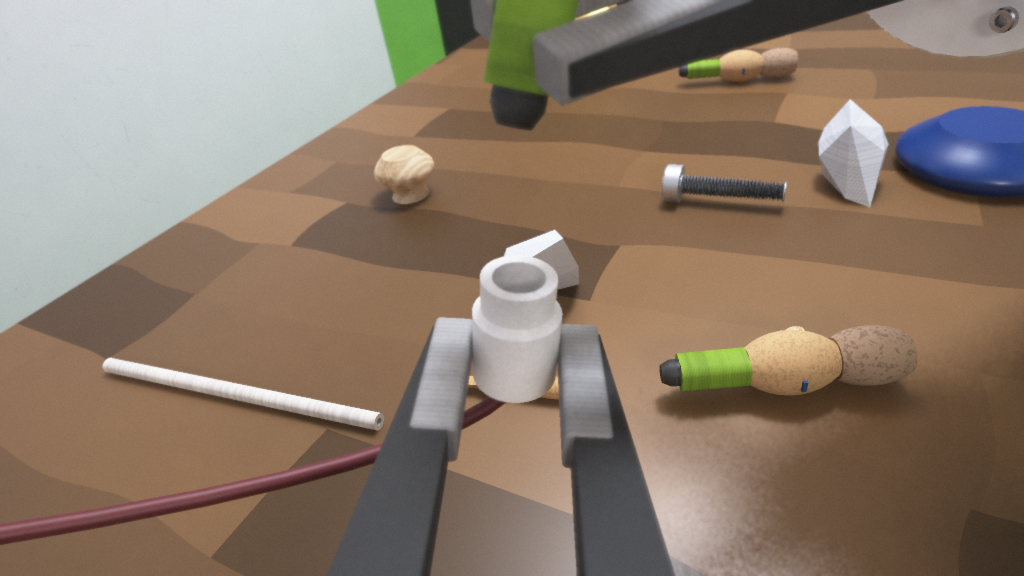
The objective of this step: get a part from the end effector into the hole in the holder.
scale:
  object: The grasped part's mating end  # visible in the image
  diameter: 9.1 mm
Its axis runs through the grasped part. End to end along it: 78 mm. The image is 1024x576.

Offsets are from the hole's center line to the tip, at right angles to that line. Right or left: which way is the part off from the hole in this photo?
It's off to the left.
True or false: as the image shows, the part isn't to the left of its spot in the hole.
False
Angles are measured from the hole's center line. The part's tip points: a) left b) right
a
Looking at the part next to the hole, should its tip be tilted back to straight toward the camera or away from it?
Its tip should be tilted back away from the camera.
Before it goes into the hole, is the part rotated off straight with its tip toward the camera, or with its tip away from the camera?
It's rotated with its tip toward the camera.
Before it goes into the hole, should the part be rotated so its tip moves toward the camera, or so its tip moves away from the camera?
It should be rotated so its tip moves away from the camera.
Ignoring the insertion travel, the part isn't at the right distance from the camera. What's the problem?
It's too far from the camera.
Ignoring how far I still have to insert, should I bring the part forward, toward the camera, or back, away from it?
I should bring it forward.
